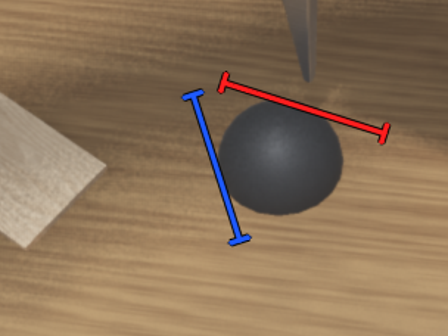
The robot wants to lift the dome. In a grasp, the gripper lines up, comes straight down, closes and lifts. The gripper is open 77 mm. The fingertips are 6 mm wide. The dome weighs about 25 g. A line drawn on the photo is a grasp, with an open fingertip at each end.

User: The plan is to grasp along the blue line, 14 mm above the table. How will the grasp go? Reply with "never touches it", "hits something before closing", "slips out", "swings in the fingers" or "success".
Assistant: never touches it
